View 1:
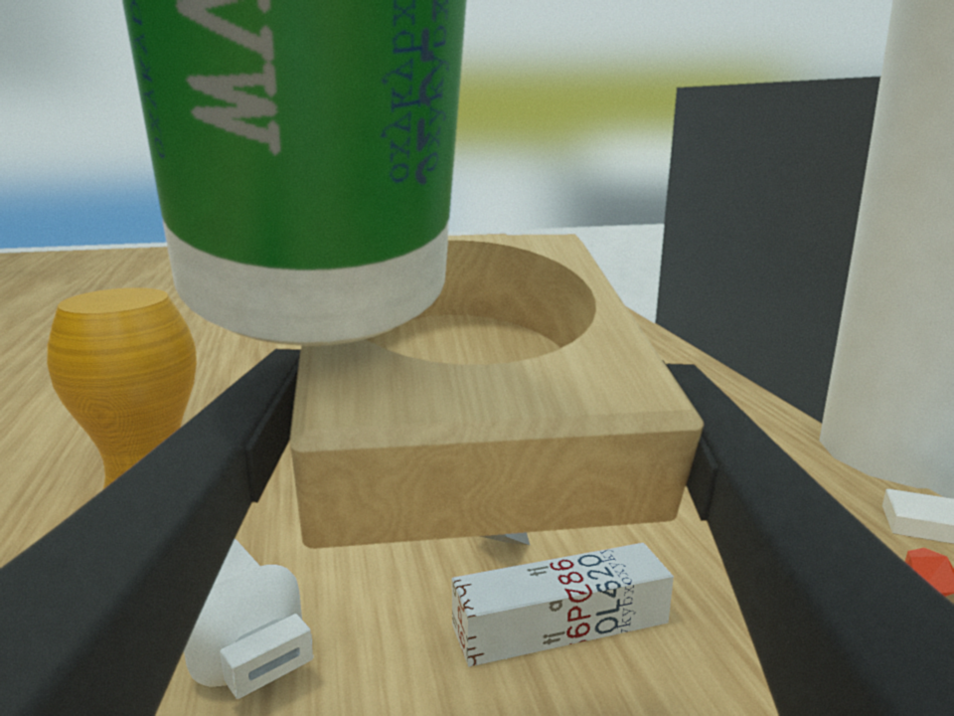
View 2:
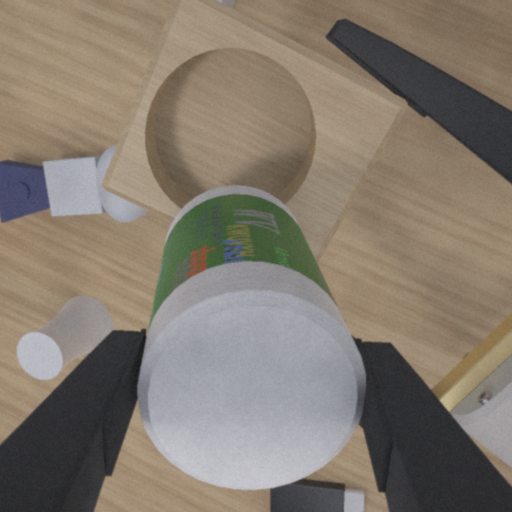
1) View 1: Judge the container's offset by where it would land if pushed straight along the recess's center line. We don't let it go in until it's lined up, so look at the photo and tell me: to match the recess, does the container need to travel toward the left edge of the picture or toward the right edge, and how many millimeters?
Toward the right edge, 25.6 mm
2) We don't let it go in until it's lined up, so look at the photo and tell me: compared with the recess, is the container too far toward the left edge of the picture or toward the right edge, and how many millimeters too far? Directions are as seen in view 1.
Toward the left edge, 25.6 mm
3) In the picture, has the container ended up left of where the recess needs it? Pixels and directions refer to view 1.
Yes
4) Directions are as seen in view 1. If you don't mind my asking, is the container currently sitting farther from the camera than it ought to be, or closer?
closer
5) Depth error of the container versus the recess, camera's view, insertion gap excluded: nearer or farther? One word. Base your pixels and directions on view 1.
nearer
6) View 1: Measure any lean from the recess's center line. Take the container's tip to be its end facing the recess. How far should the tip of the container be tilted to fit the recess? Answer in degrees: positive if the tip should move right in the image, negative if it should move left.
+2°
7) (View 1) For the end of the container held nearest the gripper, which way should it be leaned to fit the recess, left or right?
left
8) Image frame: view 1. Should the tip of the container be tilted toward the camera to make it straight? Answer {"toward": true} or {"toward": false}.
{"toward": true}
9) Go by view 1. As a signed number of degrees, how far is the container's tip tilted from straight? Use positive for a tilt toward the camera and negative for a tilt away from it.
-3°
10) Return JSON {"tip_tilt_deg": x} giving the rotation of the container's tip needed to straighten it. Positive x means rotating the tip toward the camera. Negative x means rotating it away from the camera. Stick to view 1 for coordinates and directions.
{"tip_tilt_deg": 3}
